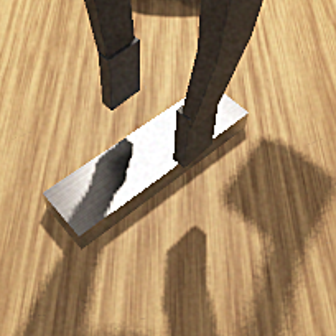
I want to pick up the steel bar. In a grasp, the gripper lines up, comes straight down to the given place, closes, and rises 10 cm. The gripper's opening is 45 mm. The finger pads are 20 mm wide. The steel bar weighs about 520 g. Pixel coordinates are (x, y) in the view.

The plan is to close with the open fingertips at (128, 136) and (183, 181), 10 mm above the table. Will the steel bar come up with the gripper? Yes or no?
Yes
